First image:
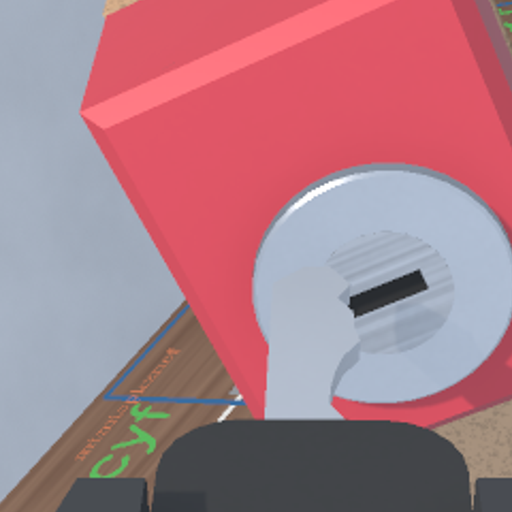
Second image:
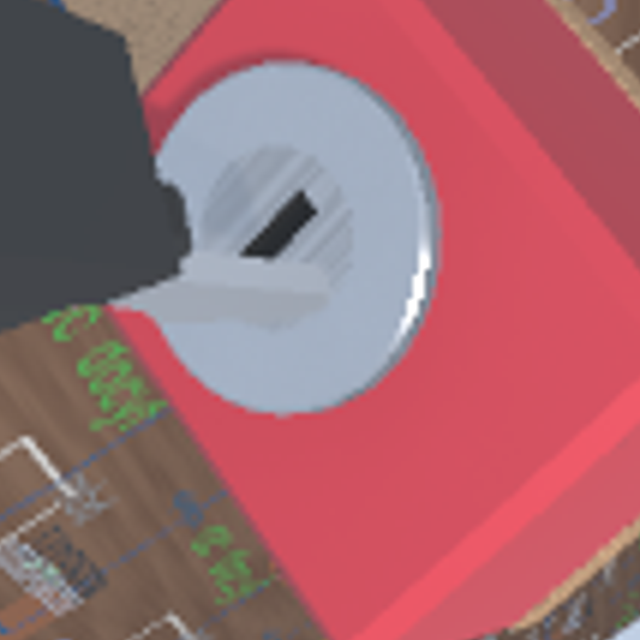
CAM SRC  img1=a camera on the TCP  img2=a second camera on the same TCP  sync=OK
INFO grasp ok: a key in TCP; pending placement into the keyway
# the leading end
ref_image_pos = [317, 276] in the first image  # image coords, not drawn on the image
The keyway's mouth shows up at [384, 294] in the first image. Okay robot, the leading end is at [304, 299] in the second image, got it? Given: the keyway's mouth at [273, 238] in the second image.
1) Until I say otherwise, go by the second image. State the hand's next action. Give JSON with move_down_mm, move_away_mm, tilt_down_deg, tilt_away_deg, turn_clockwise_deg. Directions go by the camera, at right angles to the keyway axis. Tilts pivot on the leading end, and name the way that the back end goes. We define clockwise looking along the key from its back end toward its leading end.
{"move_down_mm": -4.6, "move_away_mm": 8.7, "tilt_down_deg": 4, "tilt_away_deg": 0, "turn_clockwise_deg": -25}
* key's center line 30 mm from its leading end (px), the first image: [312, 472]
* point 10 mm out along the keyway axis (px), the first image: [388, 344]
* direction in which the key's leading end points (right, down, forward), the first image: [0.02, -0.65, 0.76]
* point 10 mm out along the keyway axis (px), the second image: [195, 237]
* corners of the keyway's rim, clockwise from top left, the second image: [300, 187], [318, 212], [248, 288], [230, 263]
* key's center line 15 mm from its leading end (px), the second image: [173, 288]
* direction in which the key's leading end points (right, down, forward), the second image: [0.63, 0.07, 0.77]
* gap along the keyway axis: 9 mm
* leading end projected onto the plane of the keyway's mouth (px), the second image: [368, 297]
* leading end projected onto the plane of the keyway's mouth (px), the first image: [317, 235]
